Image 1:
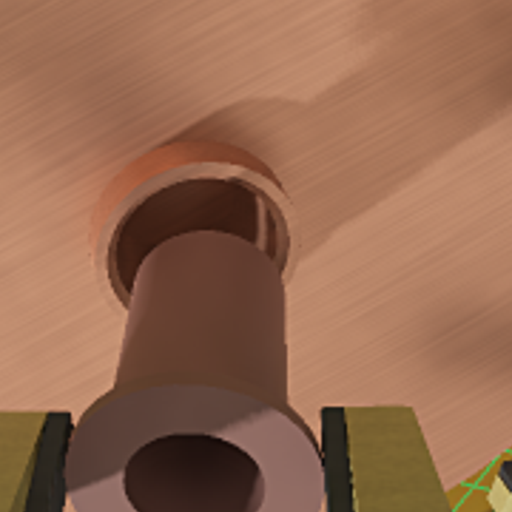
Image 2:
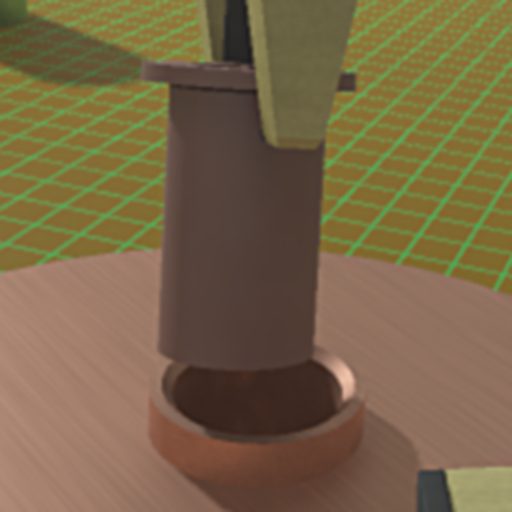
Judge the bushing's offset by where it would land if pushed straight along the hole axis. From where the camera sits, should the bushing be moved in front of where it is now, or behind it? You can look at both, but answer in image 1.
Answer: in front

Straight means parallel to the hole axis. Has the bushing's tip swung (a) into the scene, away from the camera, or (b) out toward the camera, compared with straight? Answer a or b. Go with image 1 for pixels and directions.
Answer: a

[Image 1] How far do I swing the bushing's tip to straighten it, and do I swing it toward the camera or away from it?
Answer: 7.1°, toward the camera

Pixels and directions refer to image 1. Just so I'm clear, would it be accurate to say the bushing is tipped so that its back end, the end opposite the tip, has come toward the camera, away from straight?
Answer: Yes

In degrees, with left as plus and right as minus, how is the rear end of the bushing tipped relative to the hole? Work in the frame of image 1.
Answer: +13.9°
